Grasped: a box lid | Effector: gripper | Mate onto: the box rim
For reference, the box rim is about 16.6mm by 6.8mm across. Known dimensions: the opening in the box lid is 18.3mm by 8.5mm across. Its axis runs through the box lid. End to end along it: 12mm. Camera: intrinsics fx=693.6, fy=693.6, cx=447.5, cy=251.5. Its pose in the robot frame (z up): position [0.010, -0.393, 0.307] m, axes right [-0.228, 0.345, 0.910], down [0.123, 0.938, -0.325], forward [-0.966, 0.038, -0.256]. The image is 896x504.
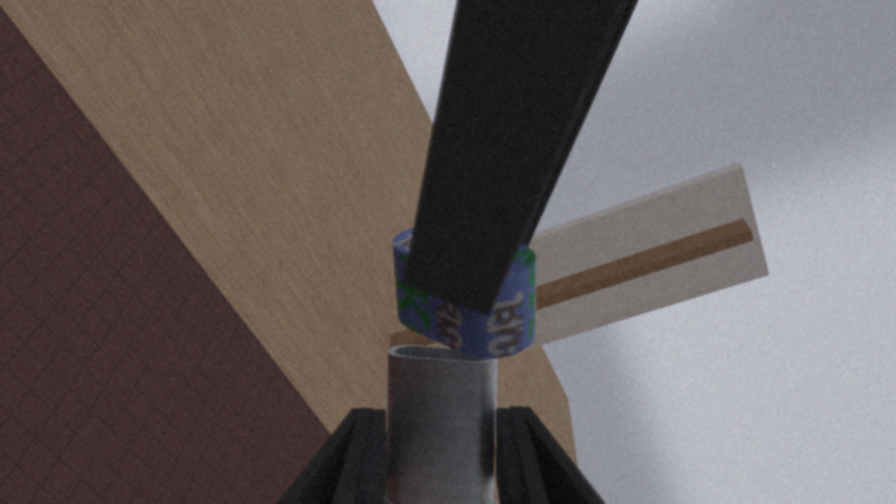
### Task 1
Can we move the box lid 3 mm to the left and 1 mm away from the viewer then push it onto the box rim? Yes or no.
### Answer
No. Swing the box lid's back end 3° to the right and 16° away from the viewer, pivoting on its leading end. Twist it 31° anticlockwise, as seen from its back end. Then make that move, and push it straight on.
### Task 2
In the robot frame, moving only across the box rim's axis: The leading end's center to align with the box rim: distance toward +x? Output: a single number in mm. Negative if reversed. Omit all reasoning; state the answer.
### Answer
0
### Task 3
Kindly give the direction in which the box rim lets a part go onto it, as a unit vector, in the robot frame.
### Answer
[0.00, 0.93, -0.37]
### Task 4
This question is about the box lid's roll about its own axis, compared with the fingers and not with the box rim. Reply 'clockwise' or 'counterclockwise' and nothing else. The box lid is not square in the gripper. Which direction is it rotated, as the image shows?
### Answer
clockwise
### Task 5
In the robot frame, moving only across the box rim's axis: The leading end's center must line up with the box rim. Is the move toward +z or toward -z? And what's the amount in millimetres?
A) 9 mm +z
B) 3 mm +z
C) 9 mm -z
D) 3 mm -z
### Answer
D
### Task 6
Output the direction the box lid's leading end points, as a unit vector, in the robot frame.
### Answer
[-0.28, 0.89, -0.37]
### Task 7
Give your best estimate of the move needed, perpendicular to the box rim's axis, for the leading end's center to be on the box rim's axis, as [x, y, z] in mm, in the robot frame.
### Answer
[-0.5, -1.2, -3.1]
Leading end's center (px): (464, 325)
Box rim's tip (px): (442, 353)
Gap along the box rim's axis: 5 mm
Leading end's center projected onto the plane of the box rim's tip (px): (463, 356)
